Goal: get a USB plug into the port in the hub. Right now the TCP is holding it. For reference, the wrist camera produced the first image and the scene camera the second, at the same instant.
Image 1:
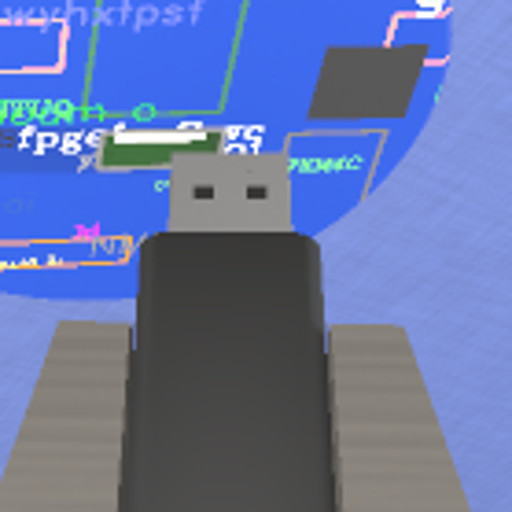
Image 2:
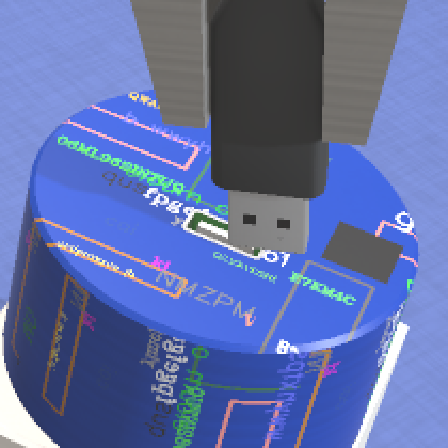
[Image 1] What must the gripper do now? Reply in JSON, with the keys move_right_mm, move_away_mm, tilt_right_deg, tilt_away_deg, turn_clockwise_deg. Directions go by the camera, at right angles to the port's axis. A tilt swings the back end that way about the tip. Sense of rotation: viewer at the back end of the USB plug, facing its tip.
{"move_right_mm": -6.4, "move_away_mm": -2.6, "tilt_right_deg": 12, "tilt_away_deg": 4, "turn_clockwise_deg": 10}
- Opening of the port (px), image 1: x=161, y=149
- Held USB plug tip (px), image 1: x=229, y=165
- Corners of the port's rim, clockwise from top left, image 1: x=105, y=135, x=222, y=131, x=215, y=162, x=100, y=166
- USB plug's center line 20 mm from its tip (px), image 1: x=229, y=324
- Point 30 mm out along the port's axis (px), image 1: x=220, y=398
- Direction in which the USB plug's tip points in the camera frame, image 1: [0.04, -0.66, 0.75]
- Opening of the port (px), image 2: x=225, y=234
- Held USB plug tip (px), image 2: x=268, y=242
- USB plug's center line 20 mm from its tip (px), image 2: x=269, y=138
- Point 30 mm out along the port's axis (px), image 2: x=265, y=88
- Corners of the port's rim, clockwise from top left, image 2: x=195, y=211, x=266, y=240, x=256, y=257, x=185, y=227
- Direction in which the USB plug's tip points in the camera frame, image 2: [0.10, 0.86, 0.50]
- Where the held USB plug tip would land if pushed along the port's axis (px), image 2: x=265, y=252
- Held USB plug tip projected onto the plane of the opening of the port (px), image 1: x=225, y=149
